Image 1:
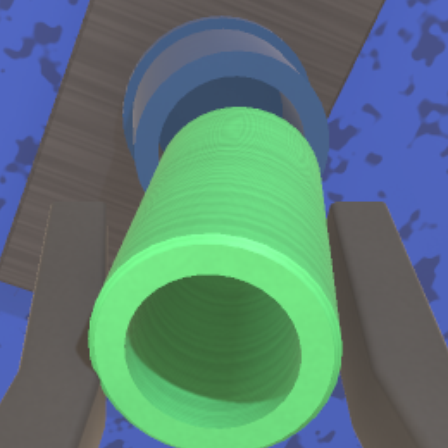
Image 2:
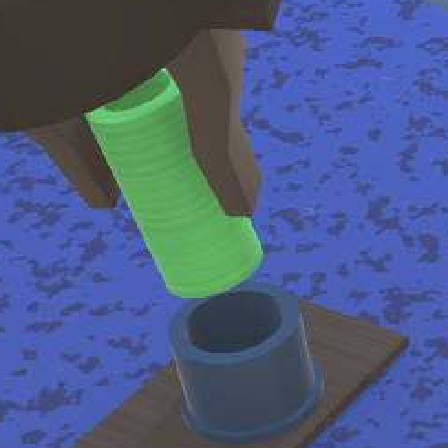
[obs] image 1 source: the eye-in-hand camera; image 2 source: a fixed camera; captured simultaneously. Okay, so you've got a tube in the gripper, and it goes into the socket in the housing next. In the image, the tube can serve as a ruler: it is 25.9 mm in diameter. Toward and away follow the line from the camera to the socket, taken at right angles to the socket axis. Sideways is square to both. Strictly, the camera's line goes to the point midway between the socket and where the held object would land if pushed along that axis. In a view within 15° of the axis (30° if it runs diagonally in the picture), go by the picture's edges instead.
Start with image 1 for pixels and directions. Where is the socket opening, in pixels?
[231, 149]
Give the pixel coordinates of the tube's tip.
[237, 187]
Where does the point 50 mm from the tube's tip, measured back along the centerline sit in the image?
[213, 338]
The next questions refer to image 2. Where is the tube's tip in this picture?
[214, 267]
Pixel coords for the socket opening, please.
[234, 321]
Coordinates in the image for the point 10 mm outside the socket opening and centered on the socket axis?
[226, 291]
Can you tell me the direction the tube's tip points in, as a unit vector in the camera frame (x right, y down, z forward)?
[0.22, 0.78, 0.58]
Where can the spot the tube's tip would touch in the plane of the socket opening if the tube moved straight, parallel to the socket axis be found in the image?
[228, 322]
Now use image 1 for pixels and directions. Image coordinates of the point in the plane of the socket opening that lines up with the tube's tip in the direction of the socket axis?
[224, 153]
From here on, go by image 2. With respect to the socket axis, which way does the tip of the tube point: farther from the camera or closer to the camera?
Closer
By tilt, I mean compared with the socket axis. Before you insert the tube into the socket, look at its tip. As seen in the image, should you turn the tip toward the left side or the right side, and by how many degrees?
The left side, 8.7 degrees
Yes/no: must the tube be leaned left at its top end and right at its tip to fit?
no
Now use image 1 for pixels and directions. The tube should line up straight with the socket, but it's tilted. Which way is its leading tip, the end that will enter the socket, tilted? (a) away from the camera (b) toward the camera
a
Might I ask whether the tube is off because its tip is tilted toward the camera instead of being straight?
No
